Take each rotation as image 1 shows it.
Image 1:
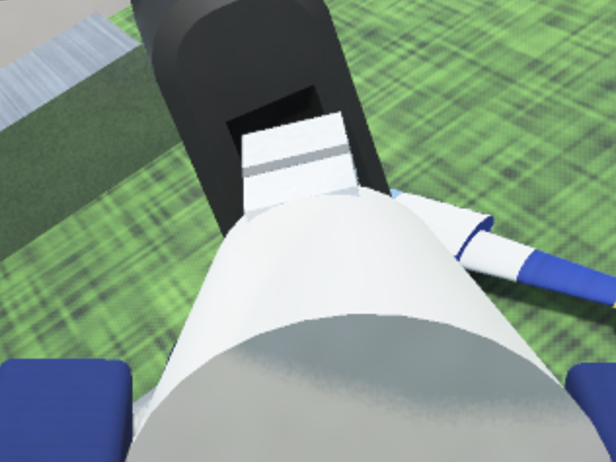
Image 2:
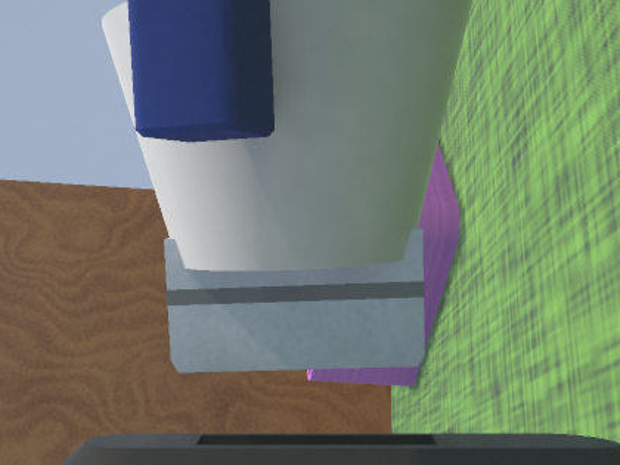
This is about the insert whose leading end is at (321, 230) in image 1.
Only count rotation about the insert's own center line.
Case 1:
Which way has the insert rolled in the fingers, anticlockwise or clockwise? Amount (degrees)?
anticlockwise, 16°

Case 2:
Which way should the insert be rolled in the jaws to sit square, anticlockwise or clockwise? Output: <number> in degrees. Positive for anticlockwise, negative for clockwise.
-16
